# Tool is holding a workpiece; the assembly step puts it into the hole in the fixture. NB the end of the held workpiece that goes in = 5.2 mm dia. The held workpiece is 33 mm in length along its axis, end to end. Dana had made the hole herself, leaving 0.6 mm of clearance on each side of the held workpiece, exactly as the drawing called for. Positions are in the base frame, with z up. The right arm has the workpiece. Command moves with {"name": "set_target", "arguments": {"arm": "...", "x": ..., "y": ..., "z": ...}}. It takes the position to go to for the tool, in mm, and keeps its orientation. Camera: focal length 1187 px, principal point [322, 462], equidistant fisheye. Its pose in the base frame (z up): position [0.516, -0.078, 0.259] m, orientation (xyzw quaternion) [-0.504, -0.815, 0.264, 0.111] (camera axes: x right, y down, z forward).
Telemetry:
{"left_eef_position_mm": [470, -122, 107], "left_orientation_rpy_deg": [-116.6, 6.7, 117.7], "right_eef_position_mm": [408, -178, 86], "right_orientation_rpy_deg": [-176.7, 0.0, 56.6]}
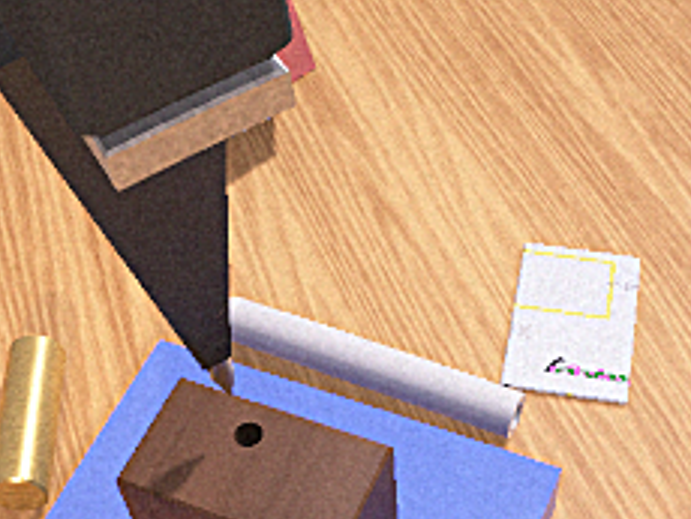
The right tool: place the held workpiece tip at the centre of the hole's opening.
{"name": "set_target", "arguments": {"arm": "right", "x": 409, "y": -175, "z": 74}}
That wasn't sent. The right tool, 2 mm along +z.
{"name": "set_target", "arguments": {"arm": "right", "x": 408, "y": -178, "z": 88}}
